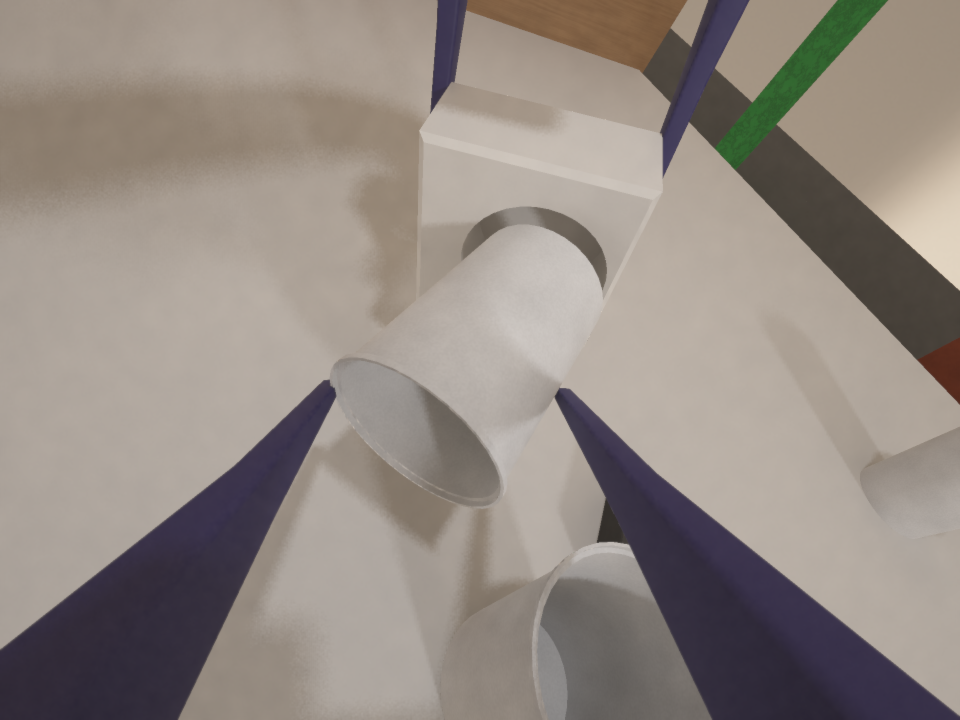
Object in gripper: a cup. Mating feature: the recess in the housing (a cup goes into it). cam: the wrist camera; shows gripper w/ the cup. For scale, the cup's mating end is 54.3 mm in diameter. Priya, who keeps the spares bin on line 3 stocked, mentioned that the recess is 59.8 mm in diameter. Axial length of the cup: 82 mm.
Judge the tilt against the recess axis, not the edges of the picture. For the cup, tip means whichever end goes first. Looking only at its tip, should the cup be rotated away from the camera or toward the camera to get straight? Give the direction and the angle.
Toward the camera, 2°
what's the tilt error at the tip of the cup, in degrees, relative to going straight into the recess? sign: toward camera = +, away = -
-2°
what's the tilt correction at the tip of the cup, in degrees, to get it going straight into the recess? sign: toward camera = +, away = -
+2°
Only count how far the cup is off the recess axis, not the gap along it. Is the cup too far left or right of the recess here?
right
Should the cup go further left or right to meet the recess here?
left
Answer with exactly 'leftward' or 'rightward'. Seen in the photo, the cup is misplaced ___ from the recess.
rightward
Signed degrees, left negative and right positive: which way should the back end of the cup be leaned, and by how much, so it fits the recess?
+18°
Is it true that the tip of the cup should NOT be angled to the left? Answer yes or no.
no
